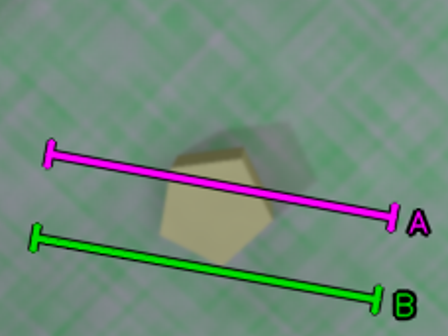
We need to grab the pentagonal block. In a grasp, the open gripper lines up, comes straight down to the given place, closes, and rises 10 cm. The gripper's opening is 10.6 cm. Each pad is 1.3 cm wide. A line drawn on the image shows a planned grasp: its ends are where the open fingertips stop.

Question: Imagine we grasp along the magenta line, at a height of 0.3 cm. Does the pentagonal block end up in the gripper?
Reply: Yes.
